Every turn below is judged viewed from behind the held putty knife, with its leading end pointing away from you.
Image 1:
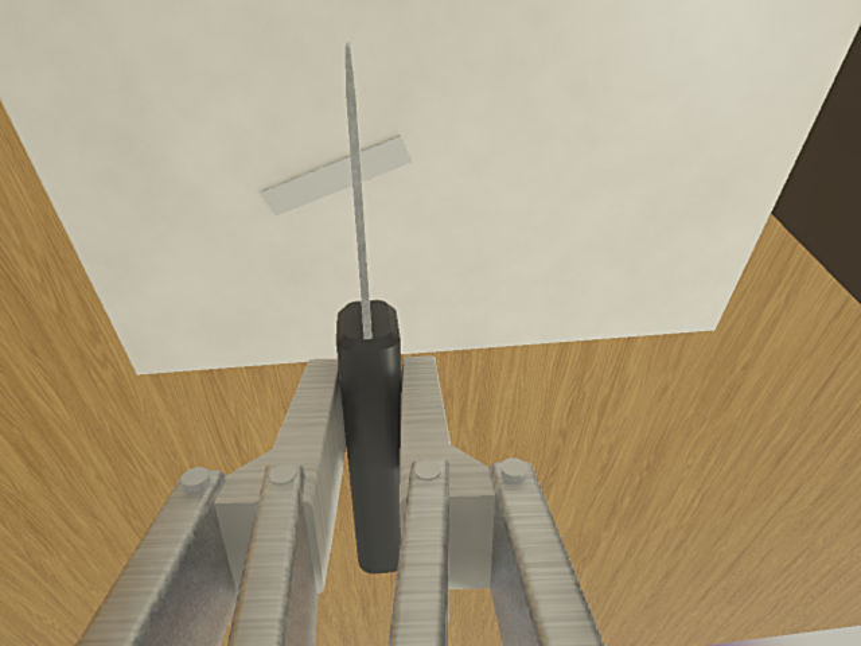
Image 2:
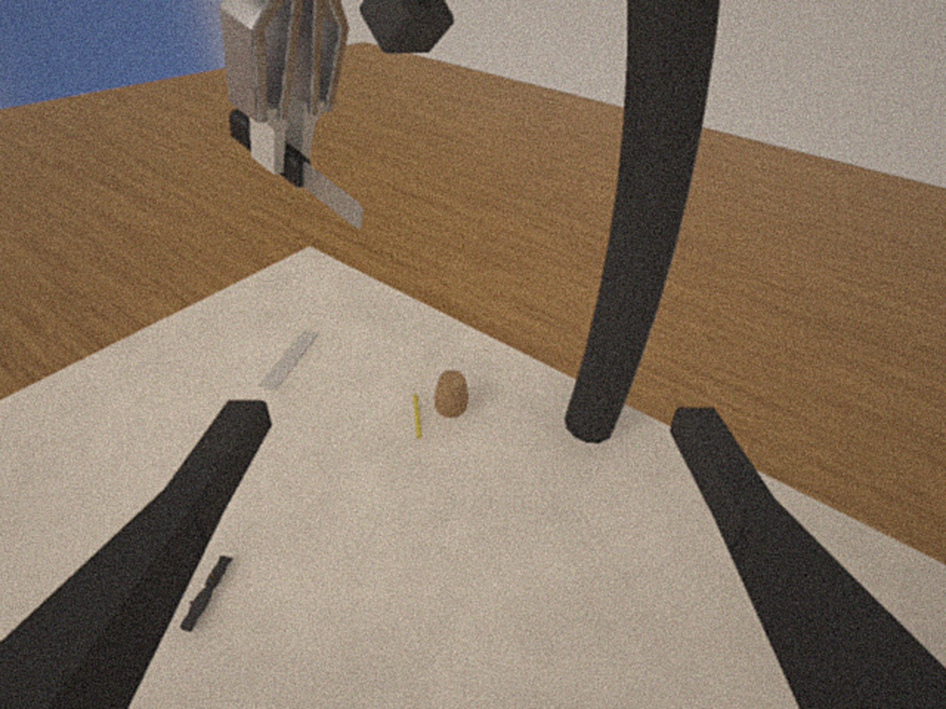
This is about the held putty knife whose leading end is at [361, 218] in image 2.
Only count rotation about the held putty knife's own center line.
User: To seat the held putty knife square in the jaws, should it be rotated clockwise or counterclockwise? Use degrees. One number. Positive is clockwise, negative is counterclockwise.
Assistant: -5
